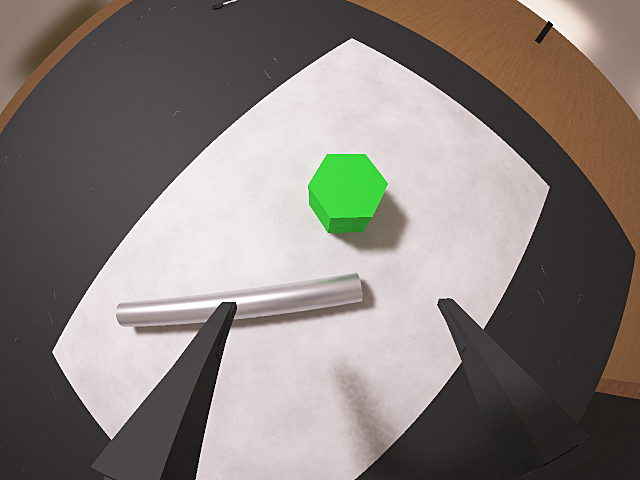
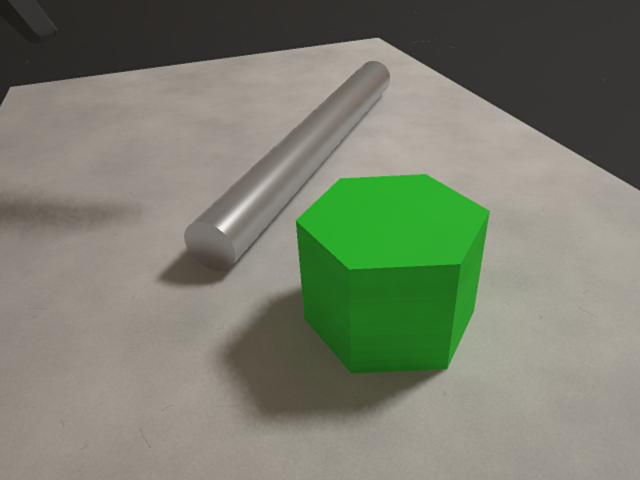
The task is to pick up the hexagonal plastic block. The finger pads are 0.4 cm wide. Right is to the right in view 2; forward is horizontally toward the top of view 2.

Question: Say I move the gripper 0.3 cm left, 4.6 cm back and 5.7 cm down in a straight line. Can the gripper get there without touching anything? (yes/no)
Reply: yes
